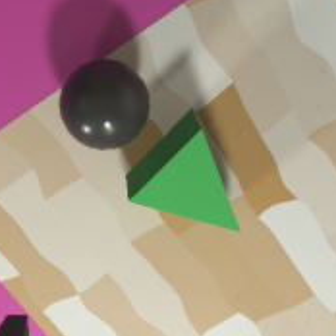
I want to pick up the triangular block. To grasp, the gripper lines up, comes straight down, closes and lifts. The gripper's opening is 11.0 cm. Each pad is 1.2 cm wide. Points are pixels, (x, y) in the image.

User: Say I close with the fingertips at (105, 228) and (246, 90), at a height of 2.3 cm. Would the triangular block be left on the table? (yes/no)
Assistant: no
